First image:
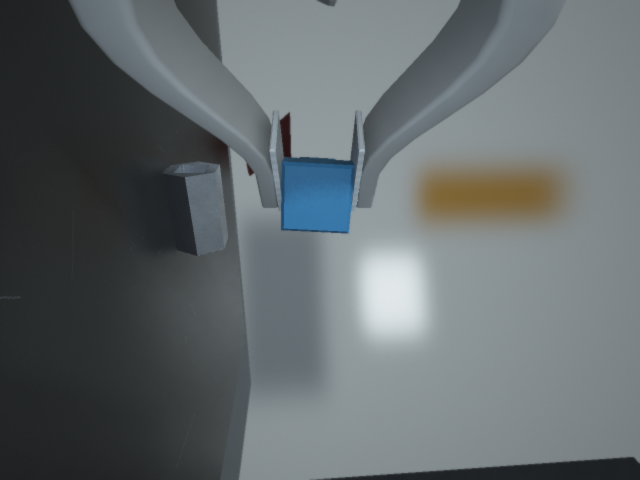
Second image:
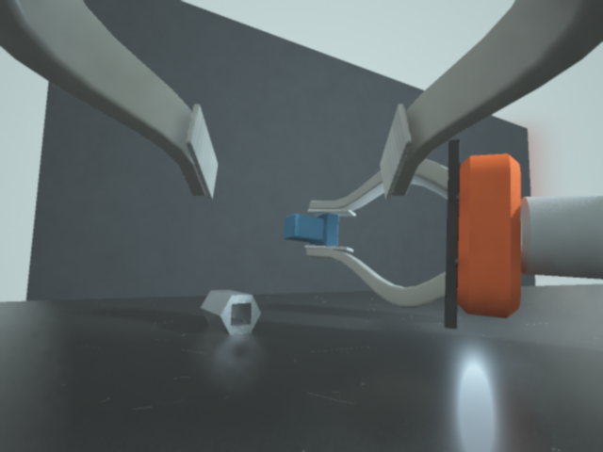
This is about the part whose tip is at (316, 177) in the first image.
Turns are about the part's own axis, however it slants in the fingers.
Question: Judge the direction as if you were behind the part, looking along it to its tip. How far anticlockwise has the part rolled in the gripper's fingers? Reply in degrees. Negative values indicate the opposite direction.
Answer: -3
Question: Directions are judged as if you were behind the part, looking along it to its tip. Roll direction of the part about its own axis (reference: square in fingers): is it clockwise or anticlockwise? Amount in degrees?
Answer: clockwise, 3 degrees
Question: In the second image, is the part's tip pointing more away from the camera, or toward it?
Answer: toward
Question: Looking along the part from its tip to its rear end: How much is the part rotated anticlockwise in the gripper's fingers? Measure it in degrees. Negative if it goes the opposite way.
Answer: +3
